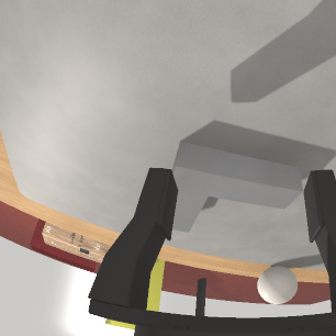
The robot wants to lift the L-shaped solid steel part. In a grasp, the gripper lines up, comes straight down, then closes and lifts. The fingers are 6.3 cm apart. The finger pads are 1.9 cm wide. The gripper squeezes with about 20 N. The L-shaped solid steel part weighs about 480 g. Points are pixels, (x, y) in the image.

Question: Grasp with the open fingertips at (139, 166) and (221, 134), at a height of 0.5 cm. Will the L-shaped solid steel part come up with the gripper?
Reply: No
